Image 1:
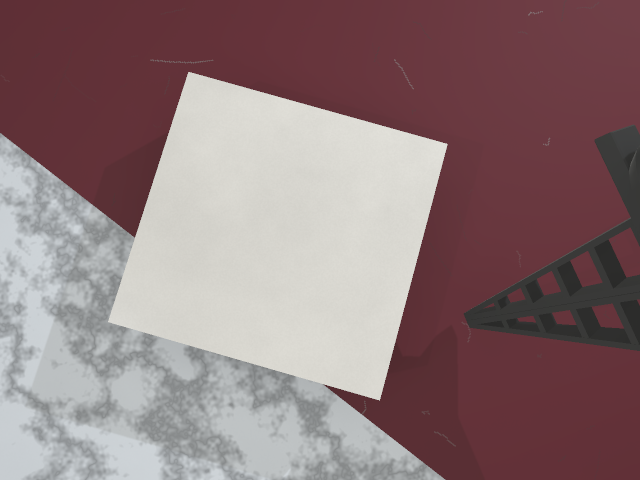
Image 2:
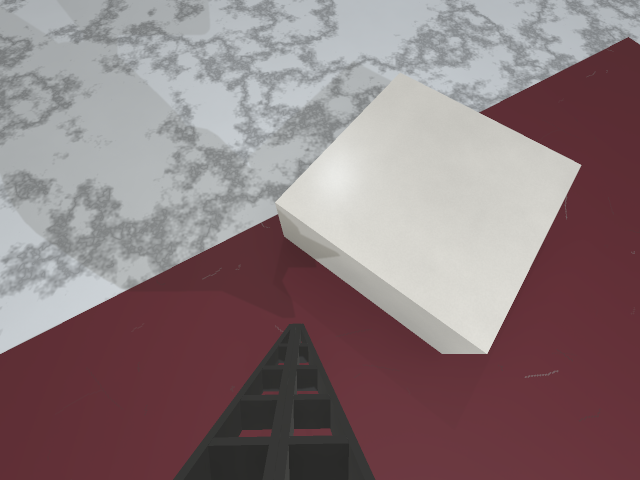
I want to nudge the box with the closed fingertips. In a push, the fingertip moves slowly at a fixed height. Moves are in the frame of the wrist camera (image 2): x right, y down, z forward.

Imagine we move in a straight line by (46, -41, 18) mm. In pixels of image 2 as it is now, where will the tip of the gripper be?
(376, 250)

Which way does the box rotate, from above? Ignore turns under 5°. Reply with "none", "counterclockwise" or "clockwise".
none
